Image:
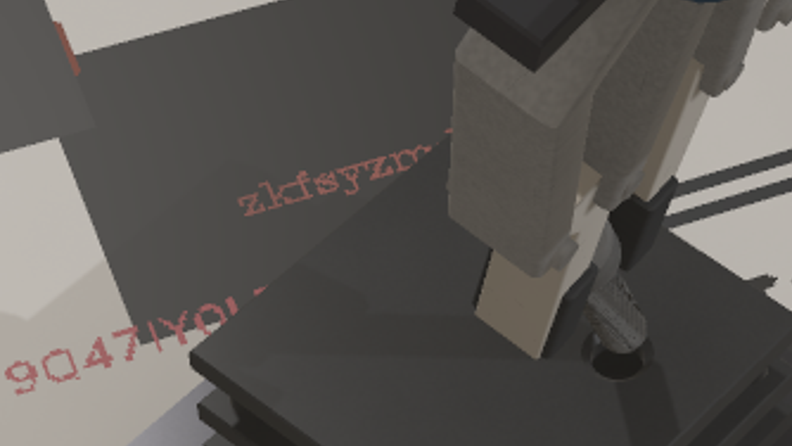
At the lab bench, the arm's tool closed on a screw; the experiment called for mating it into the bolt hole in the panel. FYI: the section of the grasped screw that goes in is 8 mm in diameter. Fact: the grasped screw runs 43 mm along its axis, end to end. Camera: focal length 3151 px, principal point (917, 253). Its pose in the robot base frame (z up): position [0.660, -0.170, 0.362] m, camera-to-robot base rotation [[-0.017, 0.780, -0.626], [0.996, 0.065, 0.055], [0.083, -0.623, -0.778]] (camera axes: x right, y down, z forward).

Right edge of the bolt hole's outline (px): (644, 352)
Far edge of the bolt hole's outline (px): (618, 331)
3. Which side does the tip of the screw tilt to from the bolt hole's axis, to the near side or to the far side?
Far side
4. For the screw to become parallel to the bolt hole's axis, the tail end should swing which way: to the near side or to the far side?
Far side
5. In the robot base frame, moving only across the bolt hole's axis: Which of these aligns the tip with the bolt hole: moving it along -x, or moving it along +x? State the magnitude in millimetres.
0.8 mm +x
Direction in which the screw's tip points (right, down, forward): [0.09, 0.33, 0.94]
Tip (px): (623, 331)
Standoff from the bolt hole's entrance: 4.7 mm
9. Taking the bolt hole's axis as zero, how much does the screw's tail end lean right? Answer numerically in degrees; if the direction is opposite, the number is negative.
-10.6
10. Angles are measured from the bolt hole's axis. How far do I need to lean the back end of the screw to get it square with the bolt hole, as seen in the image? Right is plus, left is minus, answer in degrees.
10.6°
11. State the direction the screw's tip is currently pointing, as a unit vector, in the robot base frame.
[-0.33, 0.16, -0.93]
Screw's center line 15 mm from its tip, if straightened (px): (624, 272)
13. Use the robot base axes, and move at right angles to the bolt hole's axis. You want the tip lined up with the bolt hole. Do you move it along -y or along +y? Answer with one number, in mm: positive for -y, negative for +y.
0.8
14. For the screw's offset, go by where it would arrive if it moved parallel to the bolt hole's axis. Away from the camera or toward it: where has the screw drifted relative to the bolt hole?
Away from it
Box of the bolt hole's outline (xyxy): [590, 331, 644, 374]
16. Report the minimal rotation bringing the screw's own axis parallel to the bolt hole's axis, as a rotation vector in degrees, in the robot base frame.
[-10, -19, 0]
